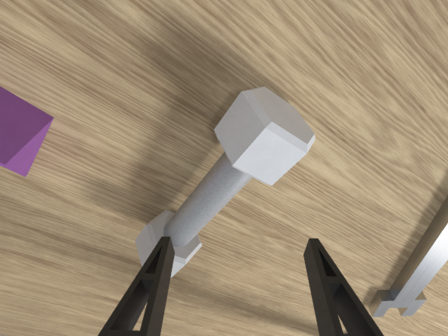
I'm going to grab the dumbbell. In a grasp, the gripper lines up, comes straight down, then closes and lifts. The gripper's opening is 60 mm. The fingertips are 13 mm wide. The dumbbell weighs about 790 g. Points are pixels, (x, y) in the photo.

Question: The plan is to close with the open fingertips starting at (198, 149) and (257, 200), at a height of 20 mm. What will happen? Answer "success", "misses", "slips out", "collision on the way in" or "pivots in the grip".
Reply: pivots in the grip
